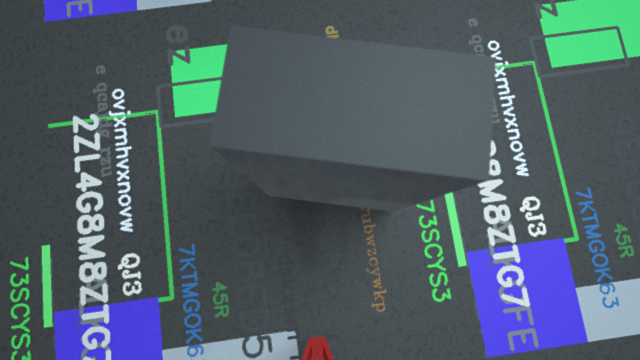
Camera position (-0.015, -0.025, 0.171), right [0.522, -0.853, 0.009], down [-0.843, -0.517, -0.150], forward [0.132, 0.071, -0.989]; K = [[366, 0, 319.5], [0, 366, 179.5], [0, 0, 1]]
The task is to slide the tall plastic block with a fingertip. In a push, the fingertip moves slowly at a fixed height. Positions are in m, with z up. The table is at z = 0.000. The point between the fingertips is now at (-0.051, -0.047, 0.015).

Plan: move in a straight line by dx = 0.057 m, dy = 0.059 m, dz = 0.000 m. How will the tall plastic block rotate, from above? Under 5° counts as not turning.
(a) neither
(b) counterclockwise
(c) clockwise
c
